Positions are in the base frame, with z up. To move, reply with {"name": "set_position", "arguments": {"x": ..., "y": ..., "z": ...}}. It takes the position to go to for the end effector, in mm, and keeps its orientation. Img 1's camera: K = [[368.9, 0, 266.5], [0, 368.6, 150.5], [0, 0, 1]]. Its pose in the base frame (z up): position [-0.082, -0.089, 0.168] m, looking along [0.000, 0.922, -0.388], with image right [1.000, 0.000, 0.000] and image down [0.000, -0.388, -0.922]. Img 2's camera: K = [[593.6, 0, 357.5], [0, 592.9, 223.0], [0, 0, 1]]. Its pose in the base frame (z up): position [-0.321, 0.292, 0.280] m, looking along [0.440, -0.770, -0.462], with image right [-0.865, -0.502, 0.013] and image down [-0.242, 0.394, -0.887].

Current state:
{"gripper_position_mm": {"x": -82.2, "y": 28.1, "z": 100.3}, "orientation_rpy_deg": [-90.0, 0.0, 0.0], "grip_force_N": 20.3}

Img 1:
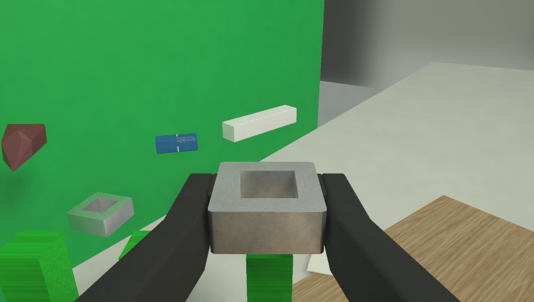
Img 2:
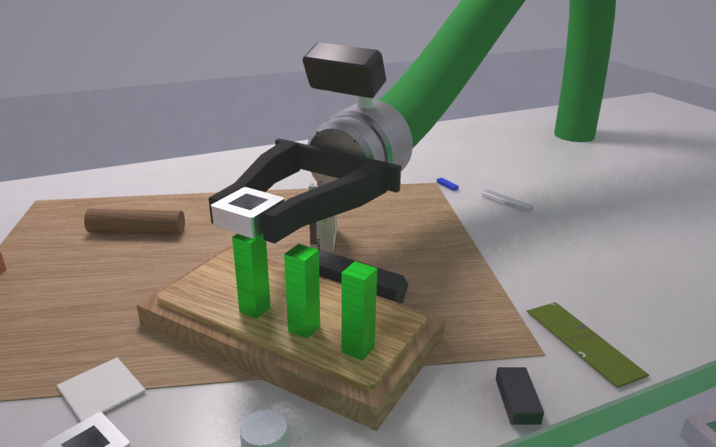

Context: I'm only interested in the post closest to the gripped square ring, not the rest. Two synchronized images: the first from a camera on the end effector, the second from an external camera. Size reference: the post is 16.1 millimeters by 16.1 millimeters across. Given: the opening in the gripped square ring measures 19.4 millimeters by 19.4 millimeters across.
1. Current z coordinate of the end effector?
100.3
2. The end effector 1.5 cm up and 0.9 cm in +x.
{"name": "set_position", "arguments": {"x": -73.2, "y": 28.1, "z": 115.3}}
